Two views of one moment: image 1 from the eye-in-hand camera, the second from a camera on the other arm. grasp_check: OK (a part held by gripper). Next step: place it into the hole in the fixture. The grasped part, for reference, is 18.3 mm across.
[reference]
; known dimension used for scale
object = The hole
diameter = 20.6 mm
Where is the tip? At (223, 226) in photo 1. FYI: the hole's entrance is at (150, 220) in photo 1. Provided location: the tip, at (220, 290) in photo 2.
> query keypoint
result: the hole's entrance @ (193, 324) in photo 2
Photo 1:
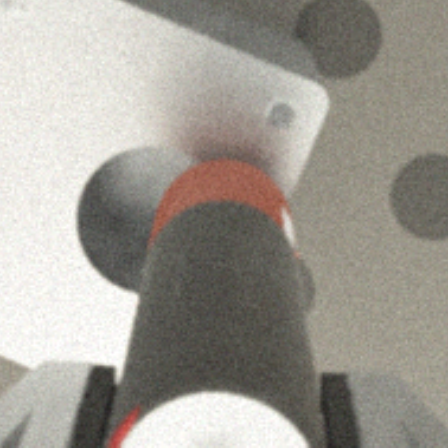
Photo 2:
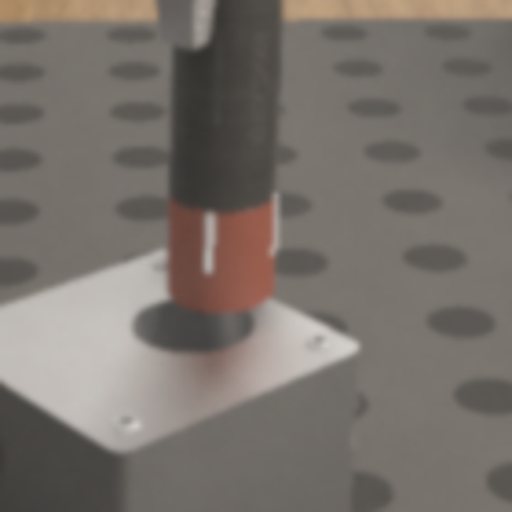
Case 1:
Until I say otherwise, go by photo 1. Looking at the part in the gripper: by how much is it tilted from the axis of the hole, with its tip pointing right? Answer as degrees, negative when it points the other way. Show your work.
Tip at (223, 226)
50 mm back along its center line: (217, 405)
If it were straight, that would be at (217, 405)
The difference has a component of 0.0 px left
At about 11.15 px/mm, that's 0.0 / 11.15 = 0.0 mm
Its rear end leans asin(0.0 / 50) = 0° that way
Answer: 0
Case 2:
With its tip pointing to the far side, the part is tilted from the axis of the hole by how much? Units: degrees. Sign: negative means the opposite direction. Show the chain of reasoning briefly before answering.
If it were straight, the part would be seen about 18° from end-on
It's seen about 18° from end-on
Its rear end leans 18 - 18 = 0°
Answer: 0
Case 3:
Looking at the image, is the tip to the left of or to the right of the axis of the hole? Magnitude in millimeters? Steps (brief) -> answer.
Tip at (223, 226), hole at (150, 220)
Gap along the axis ≈ 1.8 mm
Pushed straight in, it lands at (223, 221)
Its miss has a component of 72.1 px right
Scale that way ≈ 7.37 px/mm
Offset = 72.1 / 7.37 = 9.8 mm
Answer: 9.8 mm right
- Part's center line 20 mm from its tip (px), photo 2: (223, 182)
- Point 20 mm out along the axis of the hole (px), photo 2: (195, 213)
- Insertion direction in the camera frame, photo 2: [-0.06, 0.97, 0.25]
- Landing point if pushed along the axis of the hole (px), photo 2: (220, 300)
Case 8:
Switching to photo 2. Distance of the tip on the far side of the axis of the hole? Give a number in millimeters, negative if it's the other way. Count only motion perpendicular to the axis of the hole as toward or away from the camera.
8.8
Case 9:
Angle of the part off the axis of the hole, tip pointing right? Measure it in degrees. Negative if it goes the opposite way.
0
